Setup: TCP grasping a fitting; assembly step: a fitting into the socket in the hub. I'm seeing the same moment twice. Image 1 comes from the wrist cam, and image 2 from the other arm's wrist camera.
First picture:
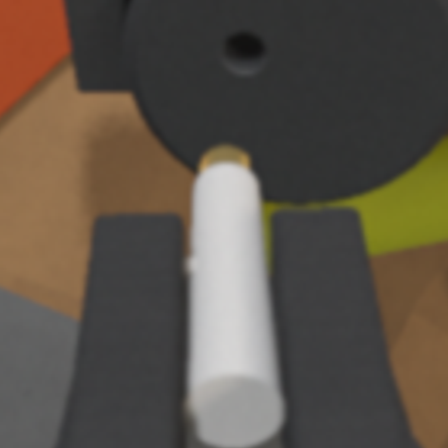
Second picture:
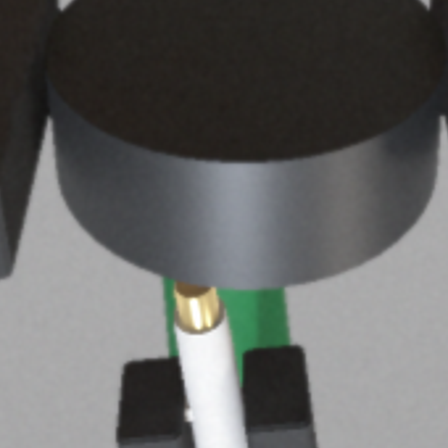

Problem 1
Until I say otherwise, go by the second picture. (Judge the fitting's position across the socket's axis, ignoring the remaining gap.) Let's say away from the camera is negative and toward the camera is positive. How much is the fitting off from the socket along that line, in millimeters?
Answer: -3.4 mm

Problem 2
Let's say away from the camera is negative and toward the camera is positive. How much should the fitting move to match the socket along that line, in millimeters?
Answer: +3.4 mm

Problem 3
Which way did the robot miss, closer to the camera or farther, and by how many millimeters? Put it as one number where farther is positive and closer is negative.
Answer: +3.4 mm

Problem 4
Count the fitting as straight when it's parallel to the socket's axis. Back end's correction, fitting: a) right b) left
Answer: b

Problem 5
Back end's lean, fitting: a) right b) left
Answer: a

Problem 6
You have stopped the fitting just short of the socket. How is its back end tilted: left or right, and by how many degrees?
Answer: Right, 6°
